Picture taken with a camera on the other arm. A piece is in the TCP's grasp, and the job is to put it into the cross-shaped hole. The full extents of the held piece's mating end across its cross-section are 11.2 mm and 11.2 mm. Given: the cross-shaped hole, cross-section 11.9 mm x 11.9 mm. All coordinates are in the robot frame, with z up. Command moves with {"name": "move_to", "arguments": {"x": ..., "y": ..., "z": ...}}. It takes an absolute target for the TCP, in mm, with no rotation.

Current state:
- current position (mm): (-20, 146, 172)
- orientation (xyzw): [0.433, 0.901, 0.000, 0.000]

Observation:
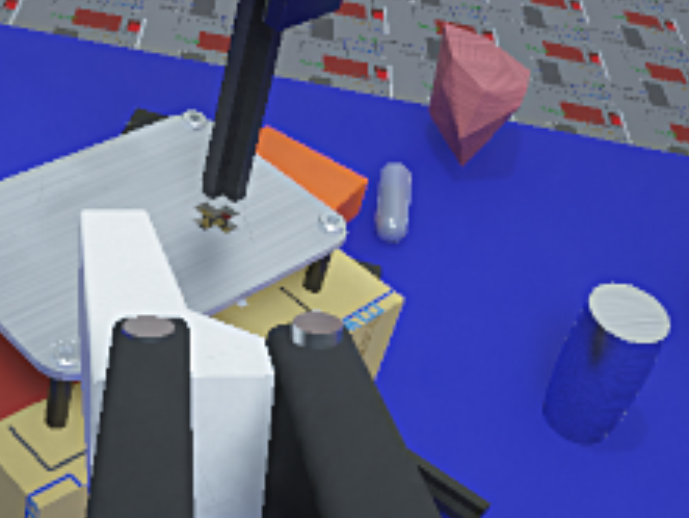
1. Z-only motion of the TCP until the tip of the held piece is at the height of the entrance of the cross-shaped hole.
{"name": "move_to", "arguments": {"x": -20, "y": 146, "z": 164}}
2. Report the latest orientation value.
[0.433, 0.901, 0.000, 0.000]
